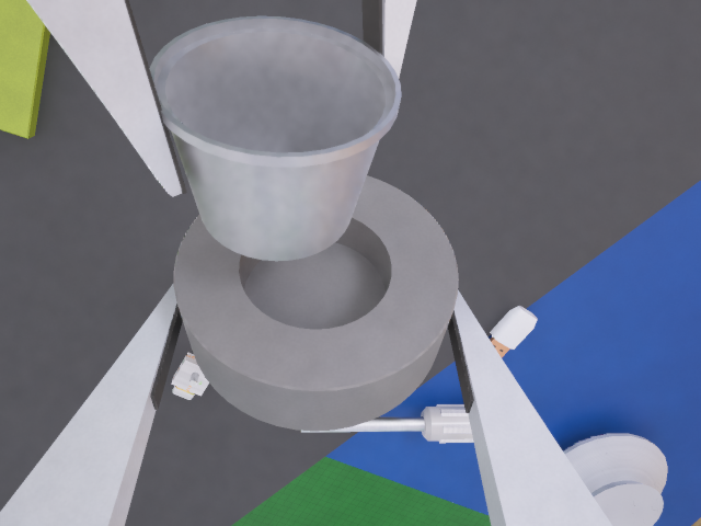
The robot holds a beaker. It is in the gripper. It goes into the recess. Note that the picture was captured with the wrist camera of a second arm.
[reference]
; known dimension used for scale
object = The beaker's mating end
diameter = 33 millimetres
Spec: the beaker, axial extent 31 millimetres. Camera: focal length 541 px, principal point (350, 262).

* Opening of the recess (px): (316, 264)
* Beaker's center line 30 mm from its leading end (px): (278, 80)
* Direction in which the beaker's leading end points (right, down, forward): [-0.11, 0.64, 0.76]
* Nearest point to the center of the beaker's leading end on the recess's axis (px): (317, 205)
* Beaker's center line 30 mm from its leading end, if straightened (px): (270, 80)
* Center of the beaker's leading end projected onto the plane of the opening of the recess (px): (280, 262)
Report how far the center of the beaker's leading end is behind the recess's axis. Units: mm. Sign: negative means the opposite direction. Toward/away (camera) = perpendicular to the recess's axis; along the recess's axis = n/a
0.9
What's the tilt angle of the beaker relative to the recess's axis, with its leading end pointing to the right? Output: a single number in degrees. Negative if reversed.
-3
